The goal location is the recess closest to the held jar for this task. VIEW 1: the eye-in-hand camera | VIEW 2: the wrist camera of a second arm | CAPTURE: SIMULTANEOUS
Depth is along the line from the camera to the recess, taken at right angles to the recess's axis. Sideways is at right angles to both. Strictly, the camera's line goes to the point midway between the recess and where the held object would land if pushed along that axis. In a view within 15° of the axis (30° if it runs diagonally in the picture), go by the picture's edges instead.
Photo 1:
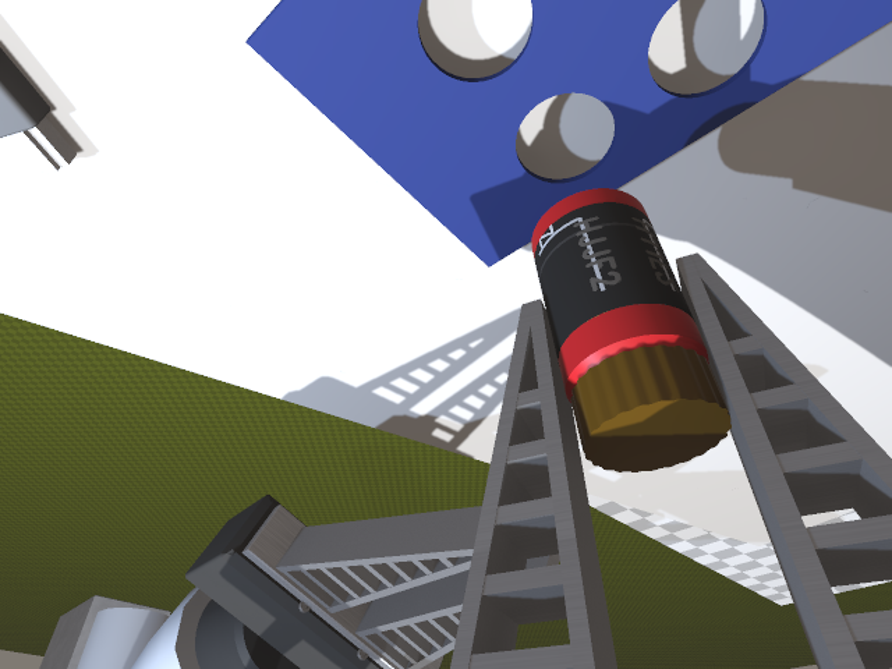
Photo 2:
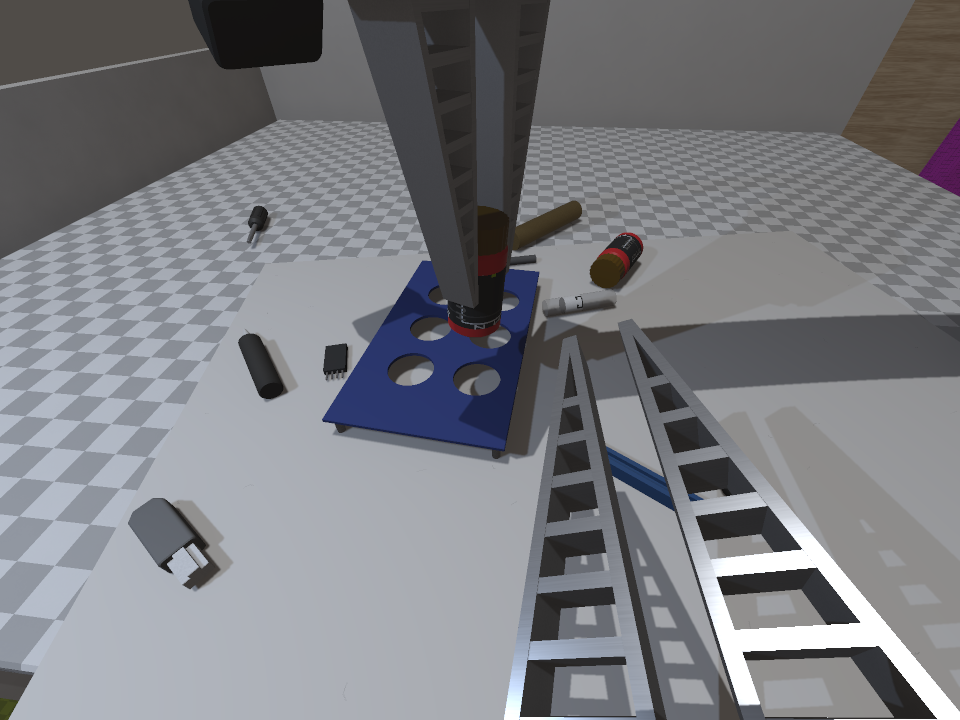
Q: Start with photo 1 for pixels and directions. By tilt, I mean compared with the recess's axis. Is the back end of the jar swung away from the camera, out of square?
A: Yes
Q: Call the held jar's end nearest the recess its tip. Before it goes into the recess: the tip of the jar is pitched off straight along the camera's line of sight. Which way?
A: Toward the lens
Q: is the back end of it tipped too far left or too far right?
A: right
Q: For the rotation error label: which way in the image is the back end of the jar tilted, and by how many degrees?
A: Right, 3°
